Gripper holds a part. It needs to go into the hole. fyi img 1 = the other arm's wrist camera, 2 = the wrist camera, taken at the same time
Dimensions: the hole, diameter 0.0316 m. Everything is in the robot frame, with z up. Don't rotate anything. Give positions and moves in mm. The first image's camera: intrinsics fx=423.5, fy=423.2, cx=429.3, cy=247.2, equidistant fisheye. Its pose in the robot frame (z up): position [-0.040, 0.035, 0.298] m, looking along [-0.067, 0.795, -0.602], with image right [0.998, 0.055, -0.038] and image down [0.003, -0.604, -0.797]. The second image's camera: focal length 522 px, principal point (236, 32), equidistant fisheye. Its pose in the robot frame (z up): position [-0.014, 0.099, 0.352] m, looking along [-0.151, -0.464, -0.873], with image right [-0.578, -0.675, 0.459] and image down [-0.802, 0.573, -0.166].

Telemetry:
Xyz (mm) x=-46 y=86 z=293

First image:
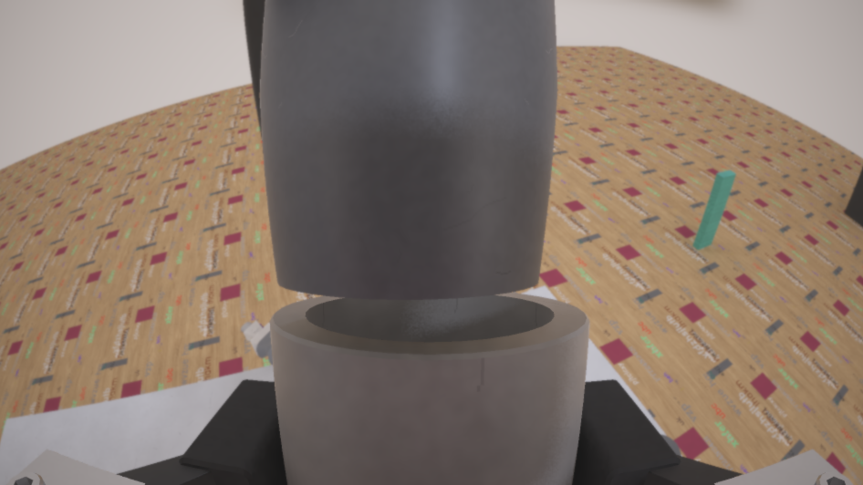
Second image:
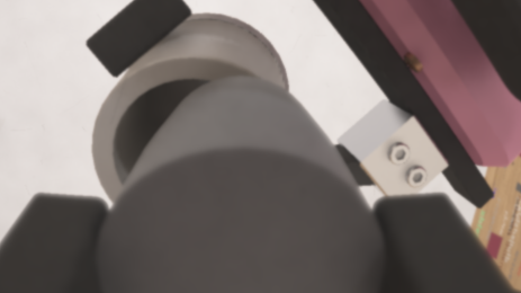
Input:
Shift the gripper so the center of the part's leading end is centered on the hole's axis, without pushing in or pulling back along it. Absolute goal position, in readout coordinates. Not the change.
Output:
x=-44 y=94 z=287
